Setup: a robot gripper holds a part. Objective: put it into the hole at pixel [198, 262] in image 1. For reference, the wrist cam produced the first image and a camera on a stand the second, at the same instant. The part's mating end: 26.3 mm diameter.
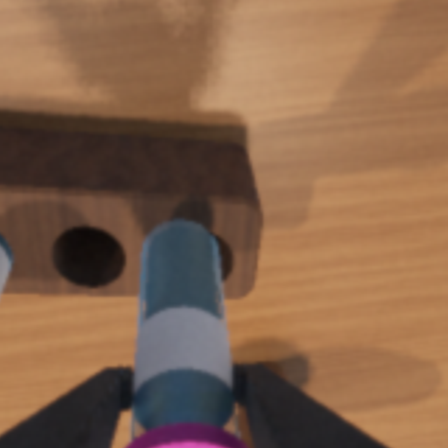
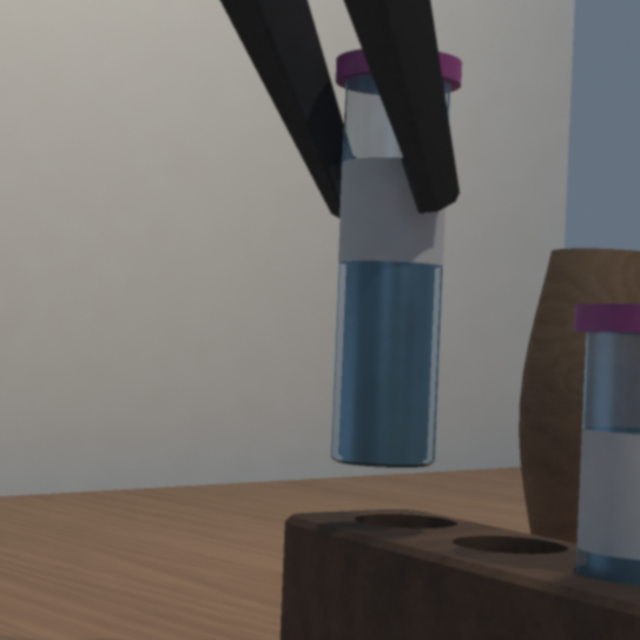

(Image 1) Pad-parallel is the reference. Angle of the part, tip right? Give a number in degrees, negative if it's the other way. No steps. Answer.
-1
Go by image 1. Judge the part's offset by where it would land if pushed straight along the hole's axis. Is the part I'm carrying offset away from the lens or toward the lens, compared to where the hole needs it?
It's offset toward the lens.
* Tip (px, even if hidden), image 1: (180, 252)
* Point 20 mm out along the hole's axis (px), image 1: (200, 292)
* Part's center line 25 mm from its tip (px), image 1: (181, 294)
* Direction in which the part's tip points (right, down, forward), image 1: [-0.10, -0.63, 0.77]
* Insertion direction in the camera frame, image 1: [-0.10, -0.63, 0.77]
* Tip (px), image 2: (382, 463)
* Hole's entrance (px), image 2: (406, 520)
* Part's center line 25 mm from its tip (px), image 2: (386, 363)
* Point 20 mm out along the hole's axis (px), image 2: (409, 444)
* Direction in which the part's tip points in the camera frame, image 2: [-0.04, 1.00, 0.01]
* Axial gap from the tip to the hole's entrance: 16.1 mm
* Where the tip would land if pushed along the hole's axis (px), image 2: (379, 527)
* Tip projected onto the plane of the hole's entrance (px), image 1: (180, 229)
